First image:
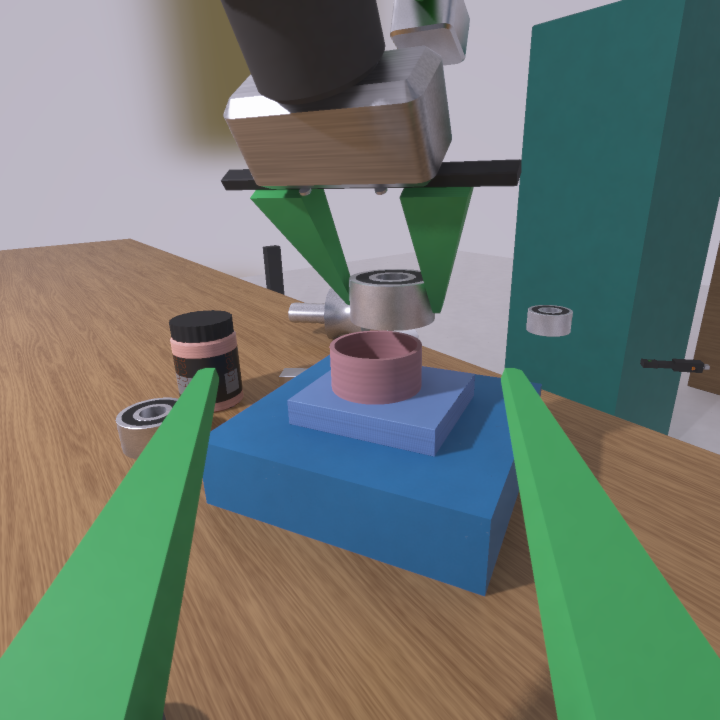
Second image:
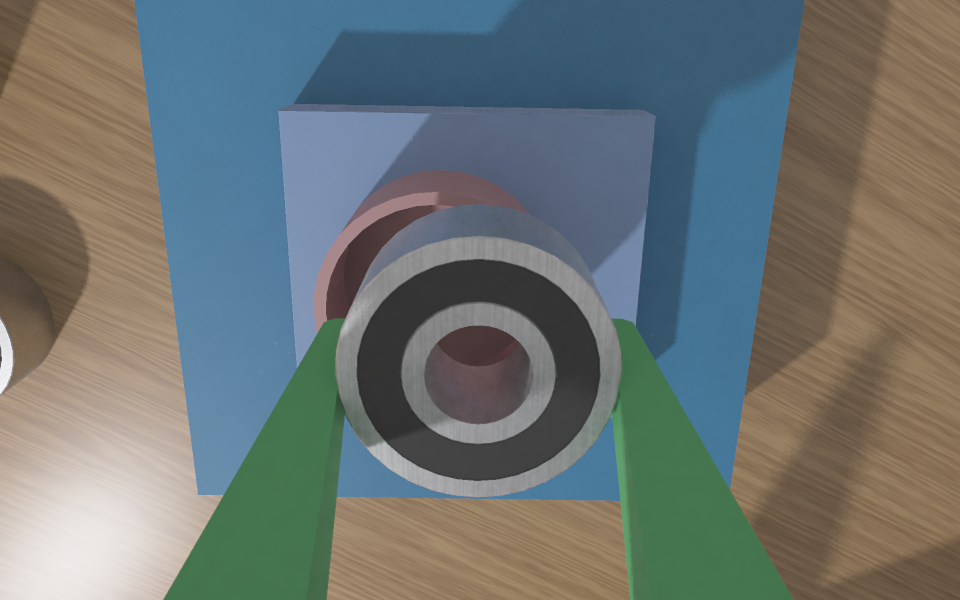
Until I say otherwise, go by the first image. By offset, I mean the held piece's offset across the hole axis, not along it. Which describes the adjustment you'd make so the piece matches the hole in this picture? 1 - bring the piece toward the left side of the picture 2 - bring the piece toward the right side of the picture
1
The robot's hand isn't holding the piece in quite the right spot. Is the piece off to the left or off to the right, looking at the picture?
It's off to the right.
